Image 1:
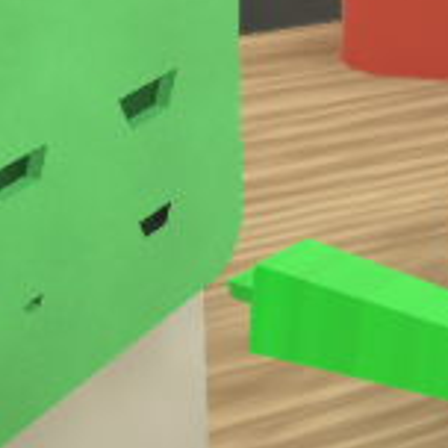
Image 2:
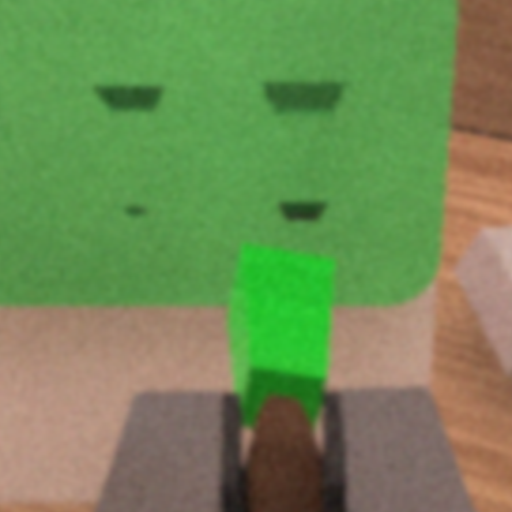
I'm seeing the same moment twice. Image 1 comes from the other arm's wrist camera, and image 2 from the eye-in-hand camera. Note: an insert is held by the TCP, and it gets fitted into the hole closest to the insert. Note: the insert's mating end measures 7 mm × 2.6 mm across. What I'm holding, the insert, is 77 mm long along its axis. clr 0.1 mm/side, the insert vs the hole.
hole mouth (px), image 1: [155, 221]
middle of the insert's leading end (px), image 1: [239, 282]
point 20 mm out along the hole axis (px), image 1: [286, 259]
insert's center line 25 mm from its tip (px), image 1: [415, 335]
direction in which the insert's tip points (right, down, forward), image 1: [-0.90, -0.26, 0.35]
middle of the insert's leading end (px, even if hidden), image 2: [280, 272]
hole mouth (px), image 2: [302, 211]
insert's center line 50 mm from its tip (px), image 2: [283, 456]
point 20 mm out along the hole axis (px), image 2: [305, 266]
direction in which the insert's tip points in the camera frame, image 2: [0.00, -0.52, 0.85]
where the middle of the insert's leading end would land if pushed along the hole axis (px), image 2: [279, 230]
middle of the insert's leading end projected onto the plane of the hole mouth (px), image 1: [141, 252]
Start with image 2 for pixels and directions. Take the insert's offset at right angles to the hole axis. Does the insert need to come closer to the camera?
Yes.
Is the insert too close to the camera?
No.
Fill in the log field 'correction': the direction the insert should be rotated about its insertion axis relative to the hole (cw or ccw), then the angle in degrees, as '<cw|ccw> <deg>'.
ccw 10.5
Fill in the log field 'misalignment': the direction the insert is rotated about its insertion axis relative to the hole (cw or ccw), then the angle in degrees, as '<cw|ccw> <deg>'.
cw 10.5
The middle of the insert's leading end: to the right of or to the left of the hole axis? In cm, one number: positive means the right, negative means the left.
-0.4
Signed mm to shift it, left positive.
-4 mm
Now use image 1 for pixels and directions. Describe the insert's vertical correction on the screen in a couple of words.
Move it up
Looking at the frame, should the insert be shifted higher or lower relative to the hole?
Higher
